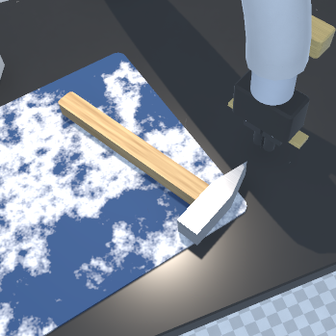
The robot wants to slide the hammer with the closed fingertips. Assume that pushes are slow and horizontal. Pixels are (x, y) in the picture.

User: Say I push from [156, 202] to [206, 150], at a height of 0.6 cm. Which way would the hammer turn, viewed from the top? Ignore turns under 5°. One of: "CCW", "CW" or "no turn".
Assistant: CW
